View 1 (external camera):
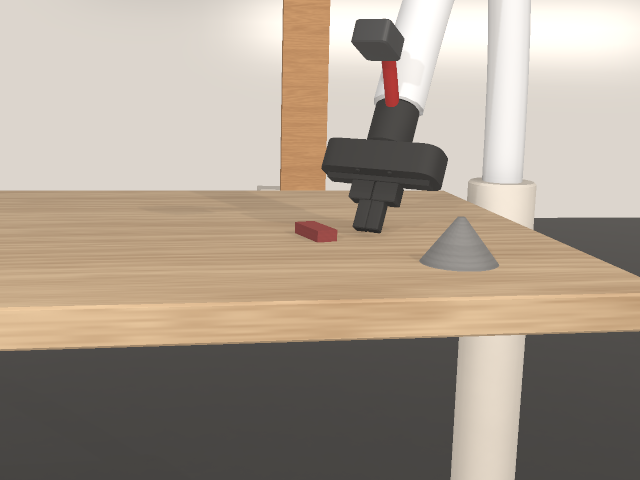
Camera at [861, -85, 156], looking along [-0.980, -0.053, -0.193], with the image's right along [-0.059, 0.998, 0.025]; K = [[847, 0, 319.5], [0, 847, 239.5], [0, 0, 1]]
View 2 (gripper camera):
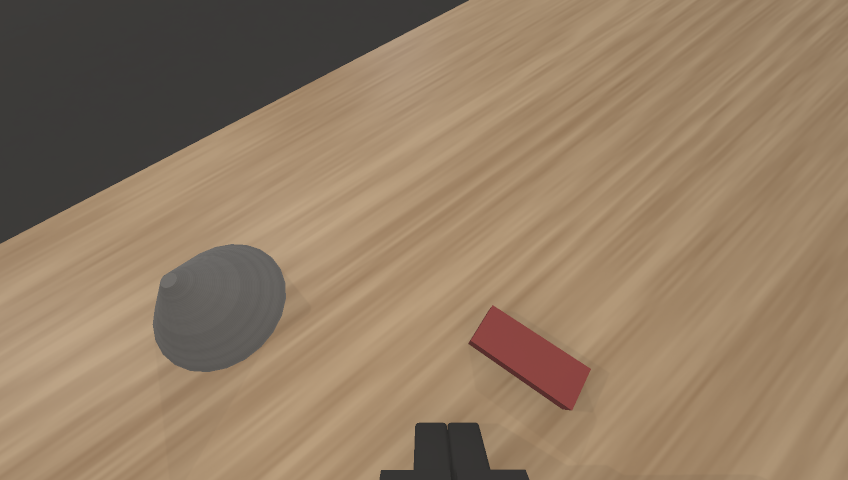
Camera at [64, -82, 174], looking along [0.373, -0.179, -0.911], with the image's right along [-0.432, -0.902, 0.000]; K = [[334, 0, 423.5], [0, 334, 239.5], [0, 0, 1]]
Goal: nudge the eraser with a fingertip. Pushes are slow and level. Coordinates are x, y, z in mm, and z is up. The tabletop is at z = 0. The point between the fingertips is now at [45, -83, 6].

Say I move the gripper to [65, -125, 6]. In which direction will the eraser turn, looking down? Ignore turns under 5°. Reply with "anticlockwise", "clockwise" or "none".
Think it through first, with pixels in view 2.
The push goes from [446, 433] to [504, 347].
In view 2, it goes mostly up.
The center of mass is at [526, 355].
The push's line passes left of the center of mass.
Pushing up, left of the center of mass, turns it clockwise.
Answer: clockwise
